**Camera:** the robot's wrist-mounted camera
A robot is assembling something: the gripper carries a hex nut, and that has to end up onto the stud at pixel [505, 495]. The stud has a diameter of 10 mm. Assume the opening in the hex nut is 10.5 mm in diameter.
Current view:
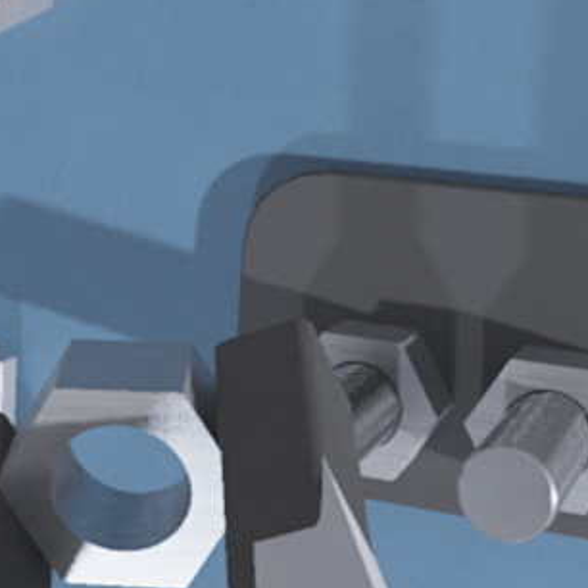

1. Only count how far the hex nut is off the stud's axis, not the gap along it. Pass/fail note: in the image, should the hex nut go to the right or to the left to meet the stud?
To the right
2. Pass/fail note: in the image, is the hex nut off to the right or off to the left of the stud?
Off to the left
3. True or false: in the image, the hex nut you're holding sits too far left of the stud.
True
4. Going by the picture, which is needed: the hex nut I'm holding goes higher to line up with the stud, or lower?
lower
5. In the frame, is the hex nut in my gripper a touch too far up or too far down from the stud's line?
up
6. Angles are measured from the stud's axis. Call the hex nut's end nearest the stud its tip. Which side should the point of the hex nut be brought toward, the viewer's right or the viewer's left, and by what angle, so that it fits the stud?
The viewer's right, 15.9°
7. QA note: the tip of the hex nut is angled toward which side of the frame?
Left
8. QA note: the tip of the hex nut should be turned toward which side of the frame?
Right
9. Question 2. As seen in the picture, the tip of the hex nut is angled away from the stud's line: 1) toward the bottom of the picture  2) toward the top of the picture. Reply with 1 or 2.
2
